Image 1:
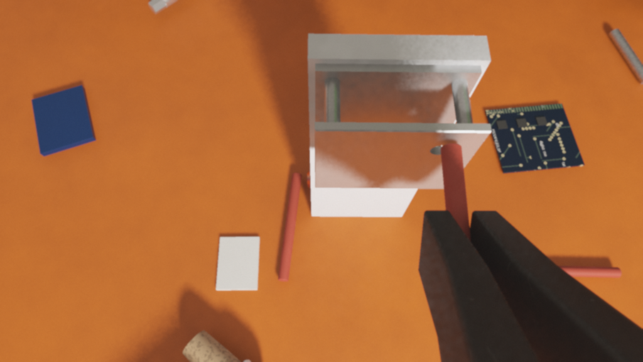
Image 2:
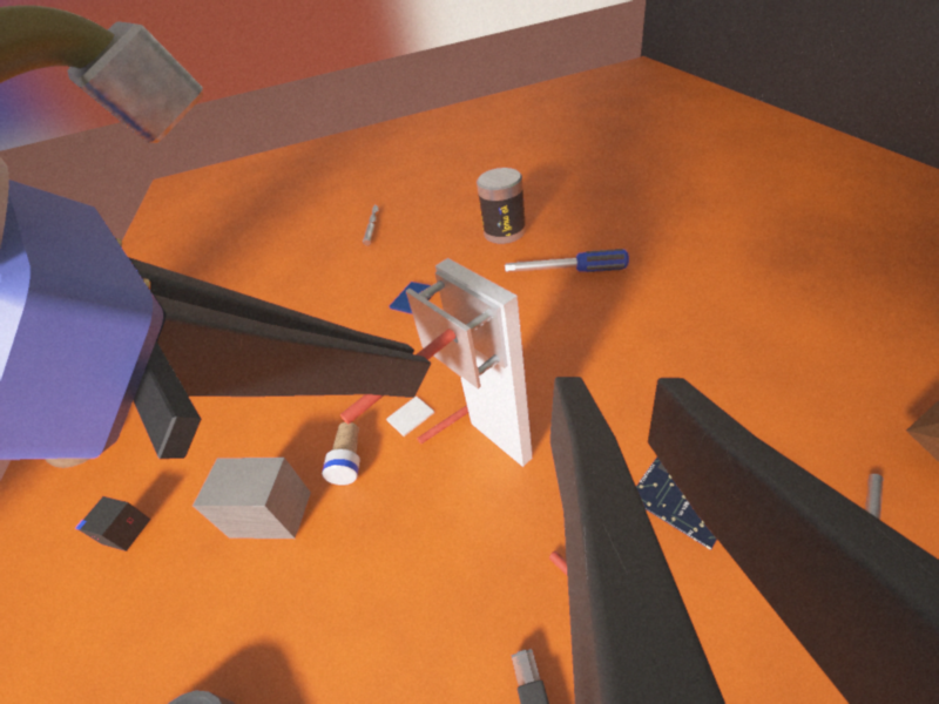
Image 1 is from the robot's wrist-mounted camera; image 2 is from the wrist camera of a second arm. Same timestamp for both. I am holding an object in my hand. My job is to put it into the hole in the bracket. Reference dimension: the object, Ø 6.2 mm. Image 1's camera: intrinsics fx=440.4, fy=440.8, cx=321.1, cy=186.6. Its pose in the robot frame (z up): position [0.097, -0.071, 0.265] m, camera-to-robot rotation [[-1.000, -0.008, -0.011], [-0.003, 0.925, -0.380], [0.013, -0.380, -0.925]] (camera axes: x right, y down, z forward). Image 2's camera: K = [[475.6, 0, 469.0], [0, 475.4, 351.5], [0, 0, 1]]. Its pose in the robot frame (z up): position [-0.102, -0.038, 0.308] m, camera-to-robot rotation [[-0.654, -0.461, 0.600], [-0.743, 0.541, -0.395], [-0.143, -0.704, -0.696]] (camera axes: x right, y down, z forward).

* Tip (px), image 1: (450, 146)
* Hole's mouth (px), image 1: (440, 150)
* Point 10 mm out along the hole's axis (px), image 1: (443, 179)
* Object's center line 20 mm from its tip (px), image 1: (456, 210)
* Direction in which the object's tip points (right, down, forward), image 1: [0.00, -0.96, 0.29]
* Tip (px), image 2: (452, 332)
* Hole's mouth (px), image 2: (454, 337)
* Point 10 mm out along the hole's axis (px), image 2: (439, 347)
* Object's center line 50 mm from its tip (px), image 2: (375, 394)
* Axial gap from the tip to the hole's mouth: 2 mm
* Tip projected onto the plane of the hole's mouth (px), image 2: (454, 331)
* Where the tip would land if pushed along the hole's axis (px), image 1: (450, 141)
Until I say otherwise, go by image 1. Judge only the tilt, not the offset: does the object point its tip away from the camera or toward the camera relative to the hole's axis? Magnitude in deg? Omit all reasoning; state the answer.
Toward, 5°
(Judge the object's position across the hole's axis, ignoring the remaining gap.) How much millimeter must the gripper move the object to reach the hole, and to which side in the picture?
3 mm to the left
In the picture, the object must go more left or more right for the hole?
More left
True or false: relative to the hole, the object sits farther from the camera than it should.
False
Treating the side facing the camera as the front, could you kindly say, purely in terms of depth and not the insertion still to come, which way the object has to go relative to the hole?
Toward the back
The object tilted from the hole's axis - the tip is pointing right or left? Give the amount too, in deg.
Right, 1°
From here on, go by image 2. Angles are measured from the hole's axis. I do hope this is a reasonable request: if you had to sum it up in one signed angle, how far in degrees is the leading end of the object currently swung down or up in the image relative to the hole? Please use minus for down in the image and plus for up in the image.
+4°
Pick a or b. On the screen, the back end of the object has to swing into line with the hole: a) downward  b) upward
b
